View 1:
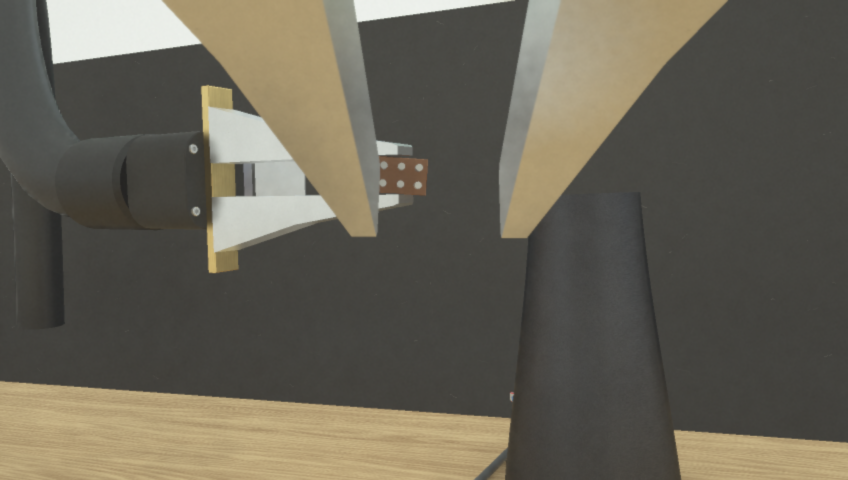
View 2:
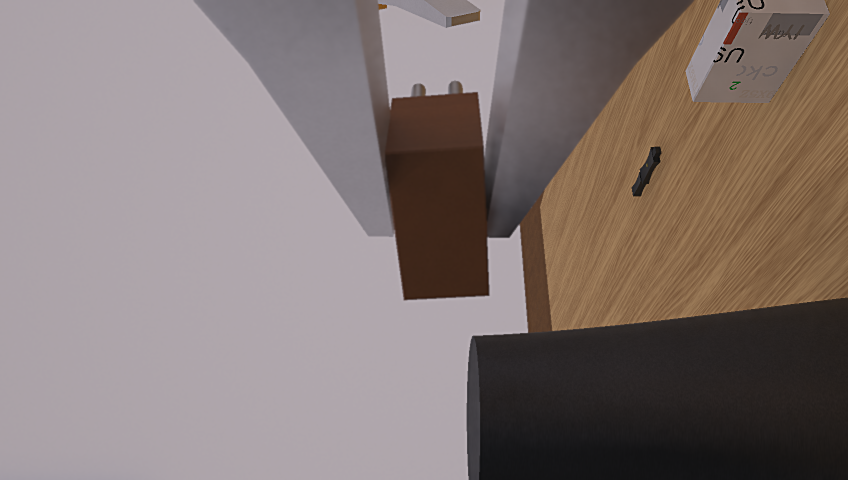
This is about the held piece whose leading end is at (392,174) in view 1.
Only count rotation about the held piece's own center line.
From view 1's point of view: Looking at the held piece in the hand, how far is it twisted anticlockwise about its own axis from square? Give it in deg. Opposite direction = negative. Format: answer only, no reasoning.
-5

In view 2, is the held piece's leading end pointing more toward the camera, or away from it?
Away
